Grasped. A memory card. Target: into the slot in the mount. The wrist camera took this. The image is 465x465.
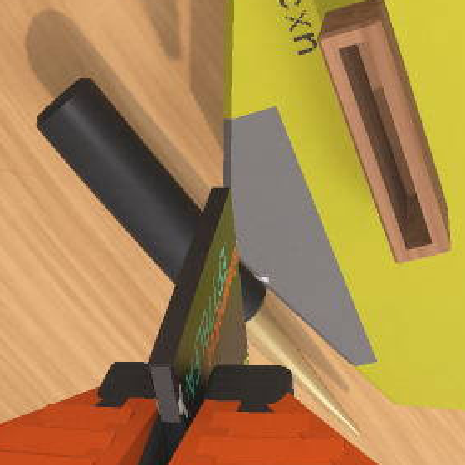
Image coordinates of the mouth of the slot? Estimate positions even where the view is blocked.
x=388, y=151
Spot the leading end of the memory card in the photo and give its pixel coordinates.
x=231, y=277
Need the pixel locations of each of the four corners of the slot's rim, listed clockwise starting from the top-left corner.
x=338, y=49, x=367, y=40, x=432, y=243, x=406, y=250
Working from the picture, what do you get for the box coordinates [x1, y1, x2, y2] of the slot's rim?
[338, 40, 432, 250]
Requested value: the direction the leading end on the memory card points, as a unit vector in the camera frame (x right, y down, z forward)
[-0.03, -0.50, 0.87]
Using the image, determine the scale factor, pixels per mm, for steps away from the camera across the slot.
8.5
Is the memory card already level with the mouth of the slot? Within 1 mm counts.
Yes
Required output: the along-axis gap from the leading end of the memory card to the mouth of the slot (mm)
0.7
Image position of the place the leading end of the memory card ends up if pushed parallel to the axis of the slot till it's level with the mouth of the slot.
x=232, y=274
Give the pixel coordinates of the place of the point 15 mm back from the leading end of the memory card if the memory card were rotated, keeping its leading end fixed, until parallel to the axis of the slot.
x=205, y=359
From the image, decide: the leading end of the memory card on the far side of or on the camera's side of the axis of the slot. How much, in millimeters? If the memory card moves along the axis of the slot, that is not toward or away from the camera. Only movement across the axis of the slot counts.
20.2 mm to the far side
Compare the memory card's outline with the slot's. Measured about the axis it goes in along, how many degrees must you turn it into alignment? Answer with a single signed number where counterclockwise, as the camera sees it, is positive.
+16.8 degrees
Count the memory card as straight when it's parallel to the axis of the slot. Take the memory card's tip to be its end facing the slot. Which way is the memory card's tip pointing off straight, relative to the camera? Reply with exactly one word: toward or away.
away
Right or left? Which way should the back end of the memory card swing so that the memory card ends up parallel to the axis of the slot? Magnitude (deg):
2.4° left
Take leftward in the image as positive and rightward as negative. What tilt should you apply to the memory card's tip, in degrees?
-2.4°
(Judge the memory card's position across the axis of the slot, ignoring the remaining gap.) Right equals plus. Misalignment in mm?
-14.1 mm
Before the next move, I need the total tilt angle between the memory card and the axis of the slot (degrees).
4.0
